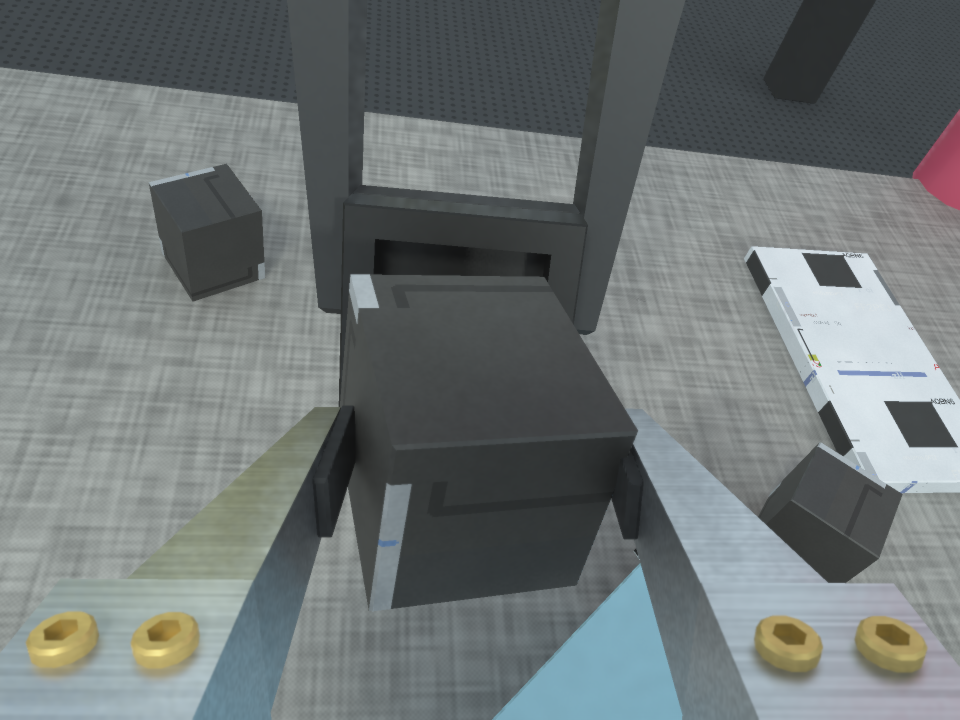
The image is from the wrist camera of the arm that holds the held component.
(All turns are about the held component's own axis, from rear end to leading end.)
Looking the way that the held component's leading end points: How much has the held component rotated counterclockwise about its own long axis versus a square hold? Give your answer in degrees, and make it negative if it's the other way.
-9.8
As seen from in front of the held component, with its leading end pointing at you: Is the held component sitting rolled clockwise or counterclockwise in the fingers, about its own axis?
counterclockwise
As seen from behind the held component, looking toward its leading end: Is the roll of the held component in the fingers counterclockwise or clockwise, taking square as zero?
clockwise
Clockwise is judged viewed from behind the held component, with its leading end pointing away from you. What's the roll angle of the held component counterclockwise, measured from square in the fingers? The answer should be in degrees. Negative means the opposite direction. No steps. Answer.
-9.8
